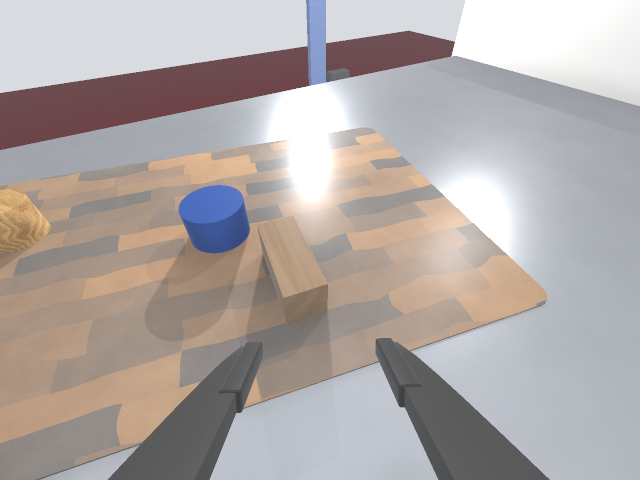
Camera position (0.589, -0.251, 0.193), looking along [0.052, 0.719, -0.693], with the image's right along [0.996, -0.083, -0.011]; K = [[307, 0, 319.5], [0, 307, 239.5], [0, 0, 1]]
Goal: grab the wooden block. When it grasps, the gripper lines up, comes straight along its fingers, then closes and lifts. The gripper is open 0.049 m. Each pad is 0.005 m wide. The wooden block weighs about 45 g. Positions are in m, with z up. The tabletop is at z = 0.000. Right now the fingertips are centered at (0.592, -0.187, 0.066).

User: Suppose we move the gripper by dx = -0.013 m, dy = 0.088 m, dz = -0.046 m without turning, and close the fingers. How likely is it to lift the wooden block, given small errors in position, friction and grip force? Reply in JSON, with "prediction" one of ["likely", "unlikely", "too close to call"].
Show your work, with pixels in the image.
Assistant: Open fingertips: (259, 268) and (325, 266)
Their height above the table: 0.021 m
Way in: clear.
The fingers overlap it by 0.021 m from their tips.
Width at the pads: 0.037 m
Once gripped, the pads press on it head-on.
Weight: about 45 g
Center of mass: (290, 266)
The pads can hold that.
Answer: {"prediction": "likely"}

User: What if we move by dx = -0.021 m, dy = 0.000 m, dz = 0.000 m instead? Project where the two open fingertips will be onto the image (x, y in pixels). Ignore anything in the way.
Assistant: (214, 353) and (327, 350)

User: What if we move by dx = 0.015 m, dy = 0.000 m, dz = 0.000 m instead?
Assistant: (297, 347) and (408, 343)
